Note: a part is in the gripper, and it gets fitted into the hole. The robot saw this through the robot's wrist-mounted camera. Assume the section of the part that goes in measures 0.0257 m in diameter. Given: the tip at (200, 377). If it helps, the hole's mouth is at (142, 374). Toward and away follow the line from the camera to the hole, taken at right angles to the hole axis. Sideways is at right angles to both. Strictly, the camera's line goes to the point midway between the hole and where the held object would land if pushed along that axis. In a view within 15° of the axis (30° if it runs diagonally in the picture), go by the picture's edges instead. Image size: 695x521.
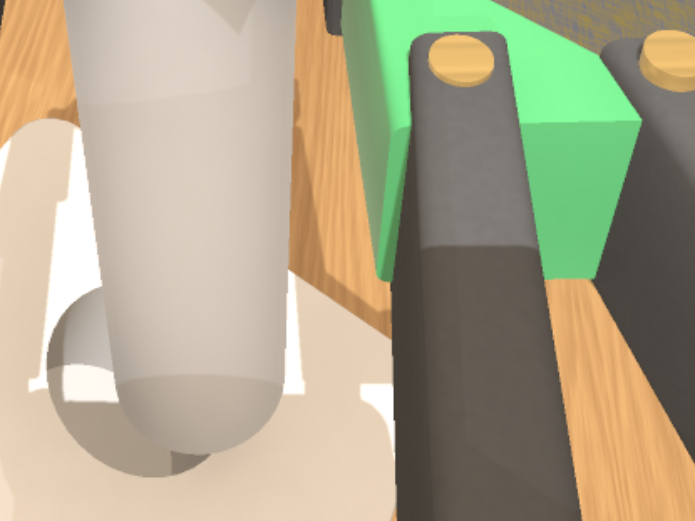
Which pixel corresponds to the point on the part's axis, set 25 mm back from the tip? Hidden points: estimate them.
(195, 281)
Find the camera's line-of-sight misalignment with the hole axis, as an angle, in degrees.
32°
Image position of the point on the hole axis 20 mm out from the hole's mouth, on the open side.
(188, 309)
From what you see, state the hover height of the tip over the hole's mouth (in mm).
4.3 mm
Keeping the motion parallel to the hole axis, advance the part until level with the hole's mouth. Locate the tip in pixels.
(190, 390)
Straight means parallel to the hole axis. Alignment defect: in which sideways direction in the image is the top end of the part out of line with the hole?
Left
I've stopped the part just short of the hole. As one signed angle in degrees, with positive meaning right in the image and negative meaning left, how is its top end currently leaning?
-20°
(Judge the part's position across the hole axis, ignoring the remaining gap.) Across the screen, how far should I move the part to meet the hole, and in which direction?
7.1 mm to the left
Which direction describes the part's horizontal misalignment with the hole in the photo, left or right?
Right
